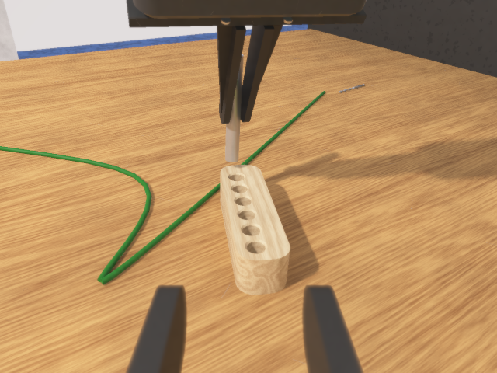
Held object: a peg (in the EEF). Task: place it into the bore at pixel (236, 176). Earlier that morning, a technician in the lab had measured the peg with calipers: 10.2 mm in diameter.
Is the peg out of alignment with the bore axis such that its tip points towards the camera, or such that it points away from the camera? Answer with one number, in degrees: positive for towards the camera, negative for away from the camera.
2.3
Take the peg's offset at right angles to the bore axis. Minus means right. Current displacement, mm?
4.0 mm
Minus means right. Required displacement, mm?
-4.0 mm
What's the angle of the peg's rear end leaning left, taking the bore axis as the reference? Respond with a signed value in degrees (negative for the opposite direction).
-1.3
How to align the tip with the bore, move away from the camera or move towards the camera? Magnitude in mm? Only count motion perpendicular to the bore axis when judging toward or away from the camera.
Towards, 14.0 mm
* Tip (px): x=231, y=159
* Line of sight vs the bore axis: 60.0 deg
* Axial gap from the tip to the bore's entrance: 6.4 mm
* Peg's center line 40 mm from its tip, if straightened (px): x=232, y=109
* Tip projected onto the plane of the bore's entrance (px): x=231, y=167
